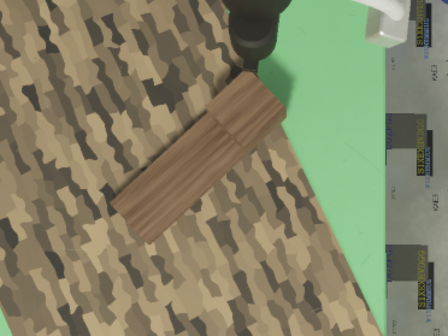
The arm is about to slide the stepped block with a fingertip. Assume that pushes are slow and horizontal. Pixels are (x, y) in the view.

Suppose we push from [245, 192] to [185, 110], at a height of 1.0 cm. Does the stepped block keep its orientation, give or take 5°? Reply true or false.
false
